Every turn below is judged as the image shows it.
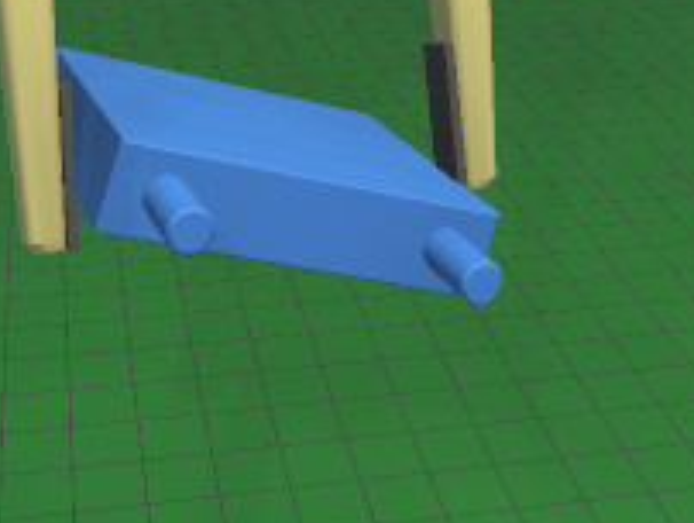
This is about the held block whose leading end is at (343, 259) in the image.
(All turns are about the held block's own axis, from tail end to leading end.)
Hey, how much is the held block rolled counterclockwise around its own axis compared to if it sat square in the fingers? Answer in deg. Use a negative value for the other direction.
-18
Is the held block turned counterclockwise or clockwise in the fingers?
clockwise
